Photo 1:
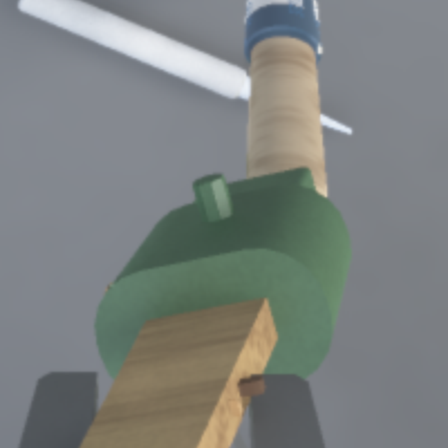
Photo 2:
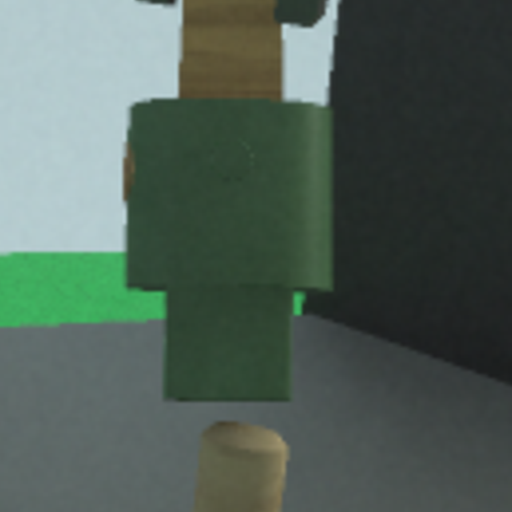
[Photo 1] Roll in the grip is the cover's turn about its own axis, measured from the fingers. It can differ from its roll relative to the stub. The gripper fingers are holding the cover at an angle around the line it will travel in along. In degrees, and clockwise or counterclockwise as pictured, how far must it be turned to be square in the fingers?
17 degrees, clockwise

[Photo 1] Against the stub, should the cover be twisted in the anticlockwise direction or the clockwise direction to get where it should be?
clockwise

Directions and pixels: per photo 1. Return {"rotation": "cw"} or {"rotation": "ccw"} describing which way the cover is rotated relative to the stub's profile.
{"rotation": "ccw"}

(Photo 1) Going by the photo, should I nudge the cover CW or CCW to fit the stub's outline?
Nudge it 20° CW.

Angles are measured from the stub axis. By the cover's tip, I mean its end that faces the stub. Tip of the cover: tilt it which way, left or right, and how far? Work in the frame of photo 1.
8° to the left

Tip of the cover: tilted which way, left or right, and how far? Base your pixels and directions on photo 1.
8° to the right

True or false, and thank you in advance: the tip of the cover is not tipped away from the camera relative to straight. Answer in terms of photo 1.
False

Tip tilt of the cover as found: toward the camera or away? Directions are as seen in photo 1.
As found, the tip is tilted 12° away from the camera.

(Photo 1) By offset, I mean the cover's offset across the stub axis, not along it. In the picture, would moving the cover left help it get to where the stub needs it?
No

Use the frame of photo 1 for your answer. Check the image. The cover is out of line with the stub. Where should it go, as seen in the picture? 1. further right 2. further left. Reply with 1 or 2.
1

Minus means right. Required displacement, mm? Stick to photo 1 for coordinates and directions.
-3.3 mm
